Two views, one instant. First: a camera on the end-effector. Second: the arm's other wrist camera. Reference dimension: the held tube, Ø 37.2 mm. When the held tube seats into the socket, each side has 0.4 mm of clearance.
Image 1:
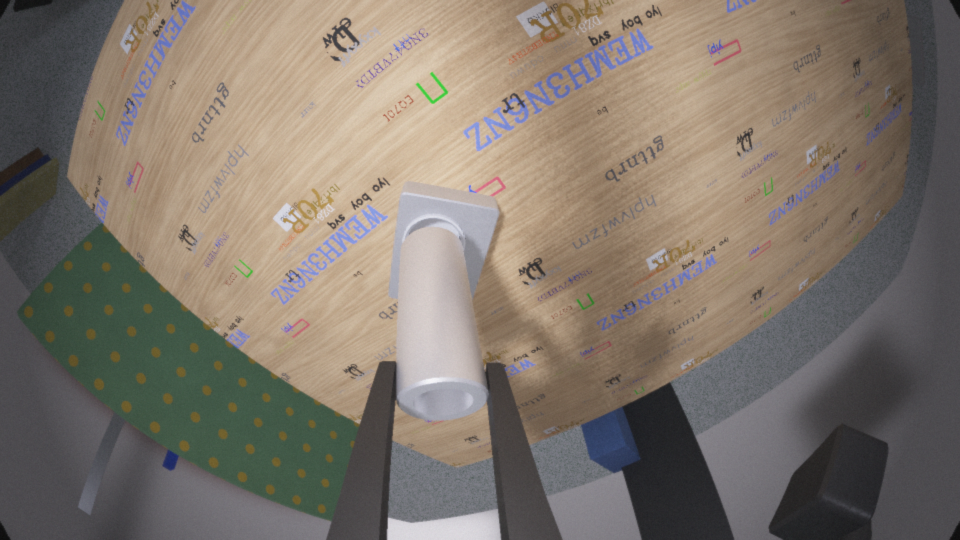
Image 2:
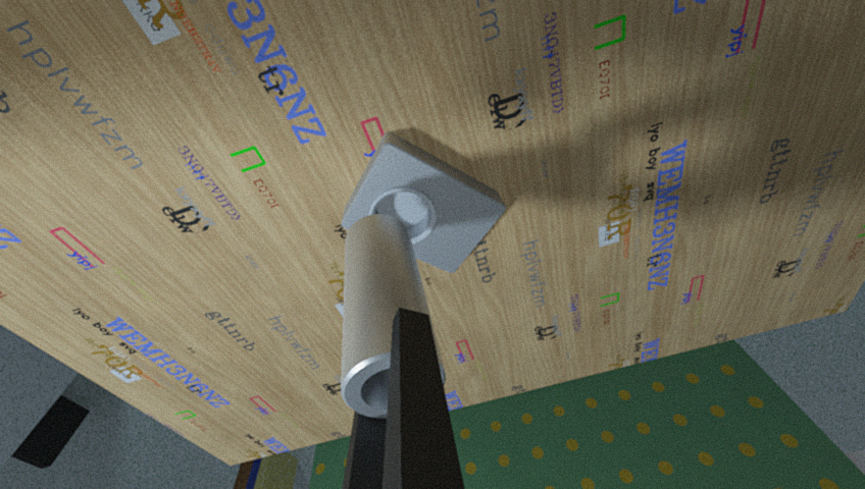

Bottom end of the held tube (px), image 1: [431, 252]
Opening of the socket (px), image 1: [433, 244]
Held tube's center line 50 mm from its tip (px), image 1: [435, 317]
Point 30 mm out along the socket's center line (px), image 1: [432, 269]
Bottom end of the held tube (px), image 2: [378, 242]
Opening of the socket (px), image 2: [403, 218]
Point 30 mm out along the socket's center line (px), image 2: [404, 245]
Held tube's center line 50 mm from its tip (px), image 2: [385, 301]
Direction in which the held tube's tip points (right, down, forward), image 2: [-0.19, -0.55, 0.82]
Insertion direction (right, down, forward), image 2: [-0.09, -0.59, 0.80]
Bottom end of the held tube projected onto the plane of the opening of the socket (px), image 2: [380, 211]
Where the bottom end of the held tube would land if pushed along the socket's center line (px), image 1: [434, 224]
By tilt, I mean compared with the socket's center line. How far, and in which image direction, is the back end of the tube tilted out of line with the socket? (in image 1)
5° to the right
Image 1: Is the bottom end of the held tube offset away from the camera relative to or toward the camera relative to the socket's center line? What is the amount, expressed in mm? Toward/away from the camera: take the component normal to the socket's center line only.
Toward, 16.1 mm
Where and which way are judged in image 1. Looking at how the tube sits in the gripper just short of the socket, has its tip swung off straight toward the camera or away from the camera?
Its tip has swung 4° toward the camera.
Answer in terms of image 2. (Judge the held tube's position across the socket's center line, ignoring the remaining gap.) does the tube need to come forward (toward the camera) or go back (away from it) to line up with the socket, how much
back, 5.2 mm
